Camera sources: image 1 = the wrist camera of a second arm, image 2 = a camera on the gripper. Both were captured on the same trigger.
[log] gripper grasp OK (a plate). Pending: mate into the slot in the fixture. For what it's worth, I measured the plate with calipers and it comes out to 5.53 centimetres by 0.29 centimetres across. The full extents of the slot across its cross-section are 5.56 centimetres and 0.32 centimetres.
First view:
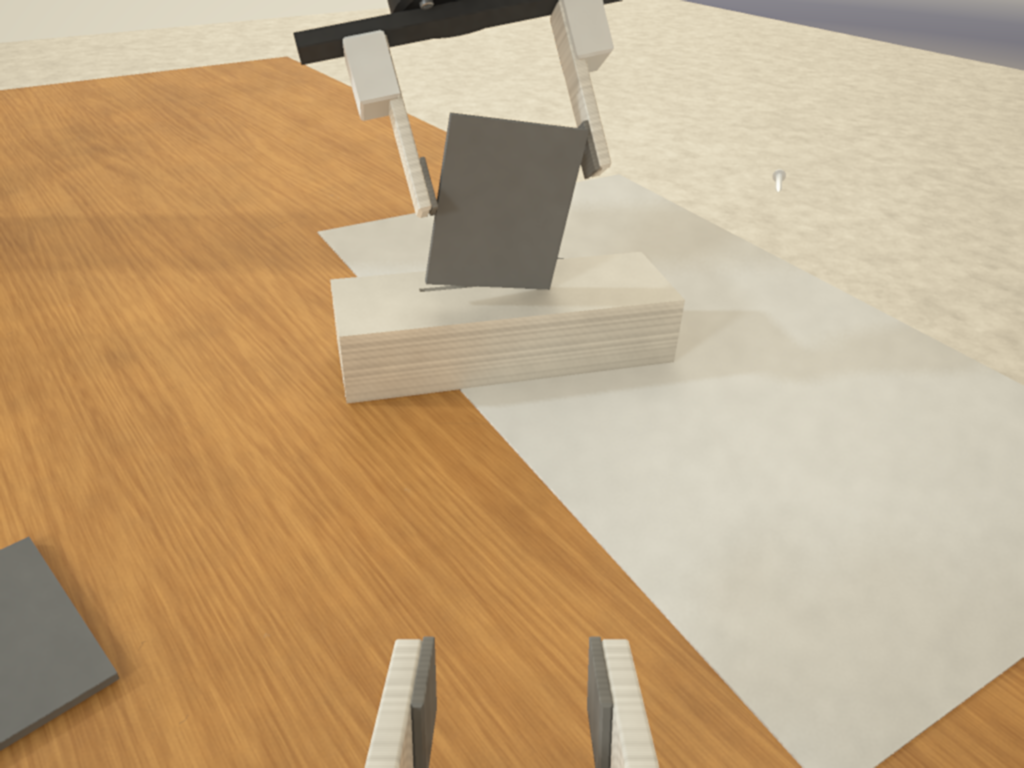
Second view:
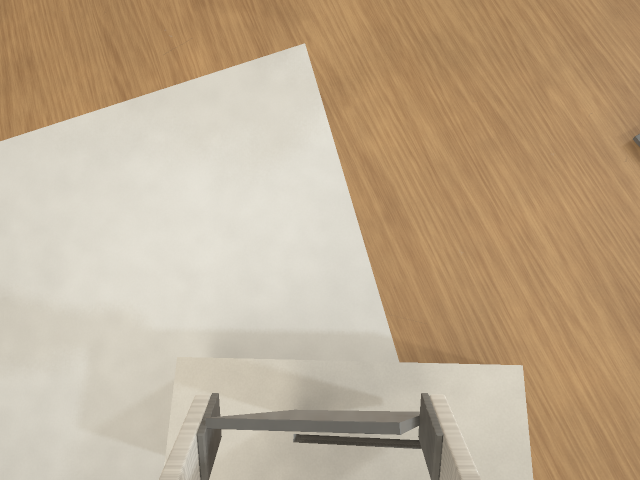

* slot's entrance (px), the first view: (482, 284)
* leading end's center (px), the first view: (488, 285)
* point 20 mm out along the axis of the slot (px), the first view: (482, 242)
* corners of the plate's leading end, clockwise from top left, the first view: (424, 281), (547, 286), (549, 290), (426, 284)
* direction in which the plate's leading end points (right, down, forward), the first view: [-0.19, 0.82, 0.53]
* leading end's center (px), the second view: (359, 414)
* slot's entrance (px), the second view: (361, 441)
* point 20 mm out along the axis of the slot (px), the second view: (357, 447)
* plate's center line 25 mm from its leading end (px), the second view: (342, 417)
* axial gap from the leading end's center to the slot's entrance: 0.47 cm
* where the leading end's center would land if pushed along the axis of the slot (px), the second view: (360, 413)
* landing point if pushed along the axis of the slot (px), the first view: (488, 295)
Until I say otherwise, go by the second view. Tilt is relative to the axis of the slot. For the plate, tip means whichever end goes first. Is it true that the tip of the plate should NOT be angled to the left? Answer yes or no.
no
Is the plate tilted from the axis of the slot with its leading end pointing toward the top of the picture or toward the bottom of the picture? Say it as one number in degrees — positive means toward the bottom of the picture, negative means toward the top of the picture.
+0.7
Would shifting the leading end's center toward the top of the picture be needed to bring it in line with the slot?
no
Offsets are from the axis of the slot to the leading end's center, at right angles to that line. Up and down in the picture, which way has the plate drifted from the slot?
Up
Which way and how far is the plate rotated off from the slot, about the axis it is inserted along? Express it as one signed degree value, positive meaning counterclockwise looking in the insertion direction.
+1.7°
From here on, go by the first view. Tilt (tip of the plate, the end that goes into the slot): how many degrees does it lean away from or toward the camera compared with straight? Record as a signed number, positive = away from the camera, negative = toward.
-1.9°
